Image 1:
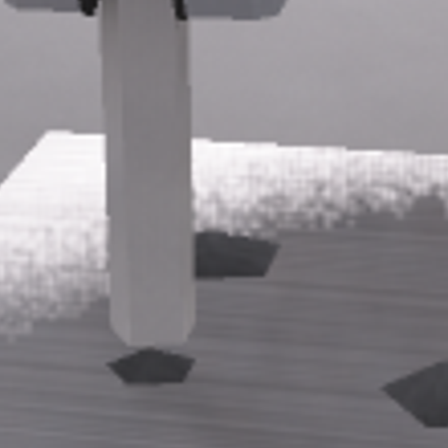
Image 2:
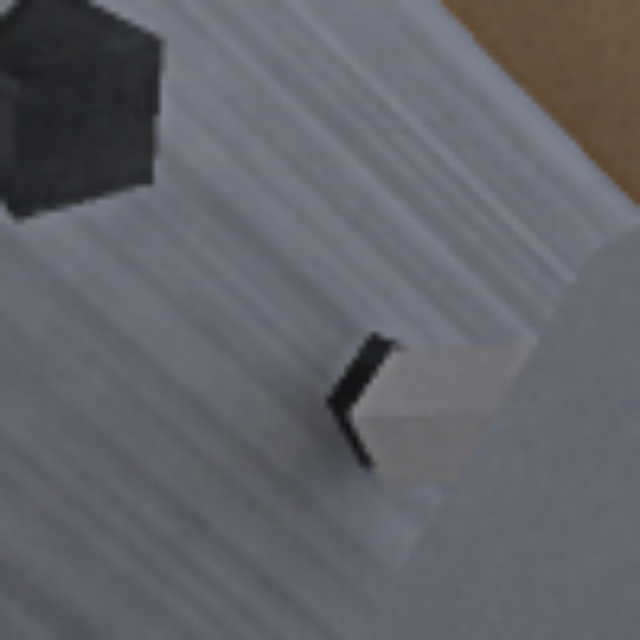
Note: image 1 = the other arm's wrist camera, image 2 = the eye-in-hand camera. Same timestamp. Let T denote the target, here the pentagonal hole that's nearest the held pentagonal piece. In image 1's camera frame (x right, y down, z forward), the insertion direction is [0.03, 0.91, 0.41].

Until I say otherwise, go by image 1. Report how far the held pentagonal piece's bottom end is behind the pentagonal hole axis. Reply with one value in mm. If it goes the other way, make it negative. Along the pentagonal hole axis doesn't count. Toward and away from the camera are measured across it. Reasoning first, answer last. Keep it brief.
Image 1: leading end at (154, 330), pentagonal hole at (152, 367)
Image 2: leading end at (405, 415), pentagonal hole at (386, 401)
Let g be the gap along the axis, d the offset away from image 1's camera, and s the offset to the right in image 1
s ≈ 0.2 mm
In image 1 it looks 3.3 mm out along the axis: 0.9 g + 0.43 d = 3.3
In image 2 it looks 0.9 mm across the axis (down is positive): 0.92 d - 0.4 s = 0.9
Solving: g = 3.2 mm, d = 1.1 mm
=> 1.1
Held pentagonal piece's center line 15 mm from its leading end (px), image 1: (149, 168)
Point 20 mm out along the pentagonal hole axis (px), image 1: (147, 152)
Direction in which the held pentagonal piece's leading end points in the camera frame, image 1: [0.04, 0.91, 0.40]
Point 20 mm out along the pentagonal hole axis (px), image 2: (587, 394)
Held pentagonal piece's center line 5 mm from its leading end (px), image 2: (453, 415)
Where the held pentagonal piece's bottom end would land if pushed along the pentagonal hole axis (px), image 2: (377, 416)
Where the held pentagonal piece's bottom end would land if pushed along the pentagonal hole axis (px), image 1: (154, 362)
